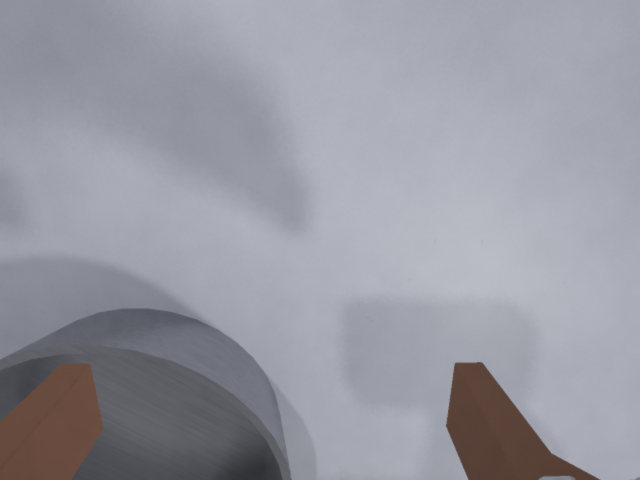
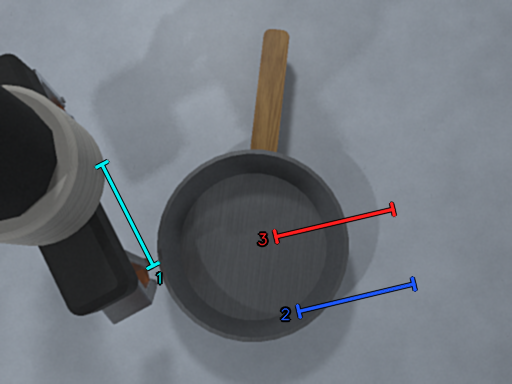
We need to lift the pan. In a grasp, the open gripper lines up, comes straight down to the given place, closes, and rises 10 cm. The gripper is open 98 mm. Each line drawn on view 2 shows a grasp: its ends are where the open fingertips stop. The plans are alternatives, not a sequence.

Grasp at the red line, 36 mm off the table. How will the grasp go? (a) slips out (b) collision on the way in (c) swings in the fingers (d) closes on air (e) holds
c

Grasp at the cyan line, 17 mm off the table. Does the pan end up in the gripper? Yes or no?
No

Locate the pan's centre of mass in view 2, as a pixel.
(254, 236)
